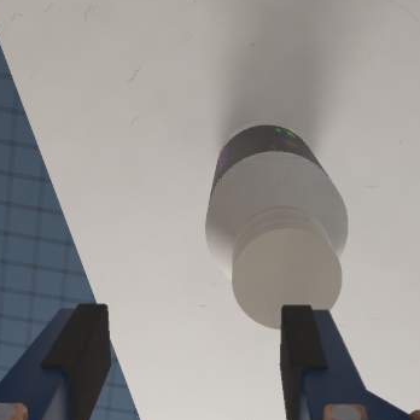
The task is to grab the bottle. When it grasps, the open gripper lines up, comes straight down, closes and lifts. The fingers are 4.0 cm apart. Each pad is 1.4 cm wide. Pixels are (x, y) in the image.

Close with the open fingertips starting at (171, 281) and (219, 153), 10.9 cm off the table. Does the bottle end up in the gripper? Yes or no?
No
